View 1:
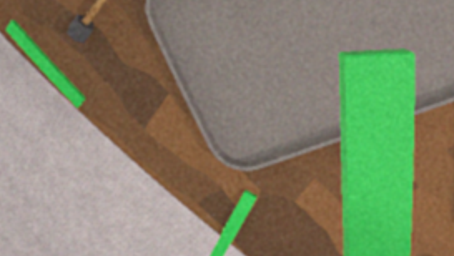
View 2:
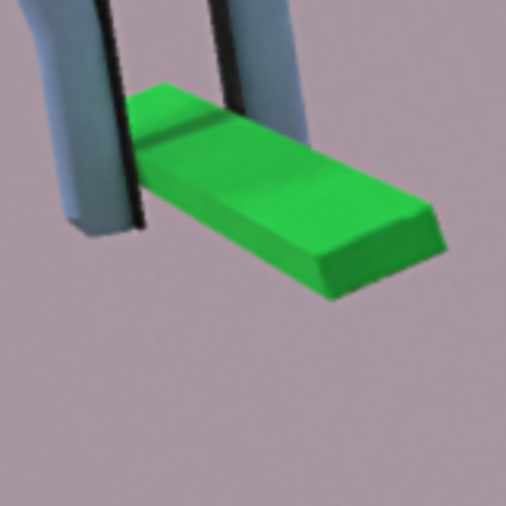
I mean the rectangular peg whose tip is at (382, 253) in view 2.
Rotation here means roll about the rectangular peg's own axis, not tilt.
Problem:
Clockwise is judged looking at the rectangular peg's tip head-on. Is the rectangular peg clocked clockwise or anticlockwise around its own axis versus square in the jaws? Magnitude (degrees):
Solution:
anticlockwise, 12°
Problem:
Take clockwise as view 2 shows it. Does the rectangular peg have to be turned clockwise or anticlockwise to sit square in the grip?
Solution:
clockwise
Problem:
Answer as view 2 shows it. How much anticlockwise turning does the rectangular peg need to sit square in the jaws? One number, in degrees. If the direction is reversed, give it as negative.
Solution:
-12
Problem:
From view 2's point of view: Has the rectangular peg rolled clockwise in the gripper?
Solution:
no
